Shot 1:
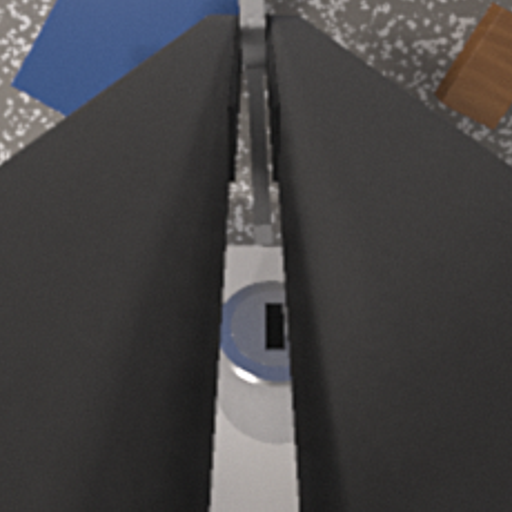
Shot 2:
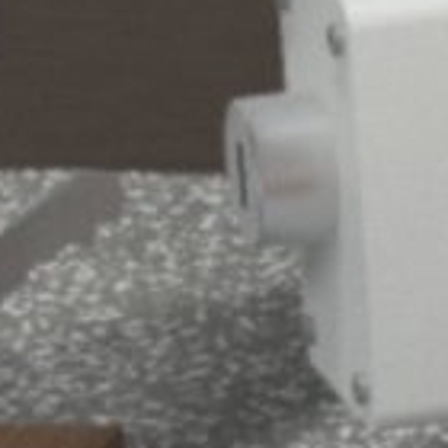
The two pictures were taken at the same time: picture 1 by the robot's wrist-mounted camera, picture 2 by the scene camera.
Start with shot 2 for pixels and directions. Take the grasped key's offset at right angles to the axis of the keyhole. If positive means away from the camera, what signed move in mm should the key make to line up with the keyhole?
+2.3 mm

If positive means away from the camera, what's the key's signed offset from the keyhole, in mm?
-2.3 mm

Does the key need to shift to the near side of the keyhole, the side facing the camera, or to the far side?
far

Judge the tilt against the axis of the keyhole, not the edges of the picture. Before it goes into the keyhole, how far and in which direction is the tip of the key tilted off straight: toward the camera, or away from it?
5° toward the camera

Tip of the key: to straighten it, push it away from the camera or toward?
Away

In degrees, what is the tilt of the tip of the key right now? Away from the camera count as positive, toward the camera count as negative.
-5°

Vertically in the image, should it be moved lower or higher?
Lower

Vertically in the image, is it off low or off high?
High

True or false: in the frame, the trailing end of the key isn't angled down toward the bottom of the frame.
False

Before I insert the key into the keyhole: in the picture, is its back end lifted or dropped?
Dropped

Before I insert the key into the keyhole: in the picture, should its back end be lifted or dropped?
Lifted
